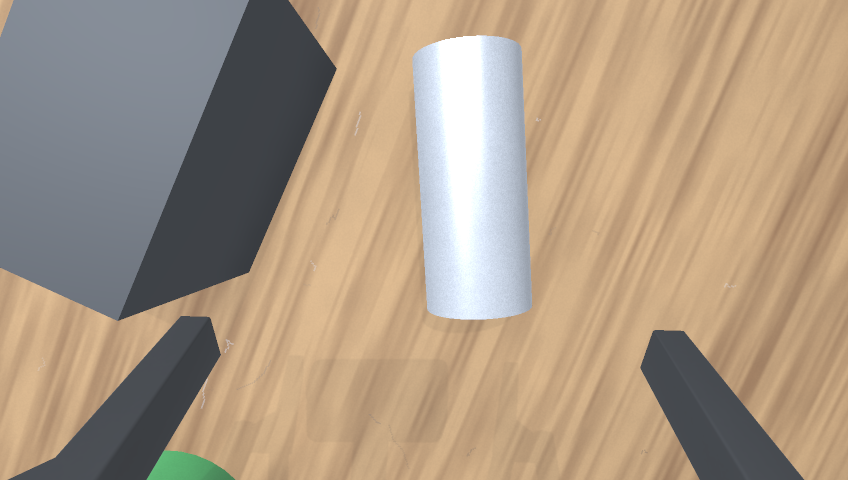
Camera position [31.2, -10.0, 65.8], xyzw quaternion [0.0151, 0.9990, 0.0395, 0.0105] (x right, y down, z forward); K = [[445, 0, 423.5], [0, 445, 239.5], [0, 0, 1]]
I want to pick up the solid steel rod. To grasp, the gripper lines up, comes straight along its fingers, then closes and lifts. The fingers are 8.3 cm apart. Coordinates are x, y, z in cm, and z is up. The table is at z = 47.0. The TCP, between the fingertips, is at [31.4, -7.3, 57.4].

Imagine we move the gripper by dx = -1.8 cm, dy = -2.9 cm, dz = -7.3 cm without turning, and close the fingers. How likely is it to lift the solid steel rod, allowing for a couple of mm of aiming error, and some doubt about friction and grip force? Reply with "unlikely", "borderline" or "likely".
borderline
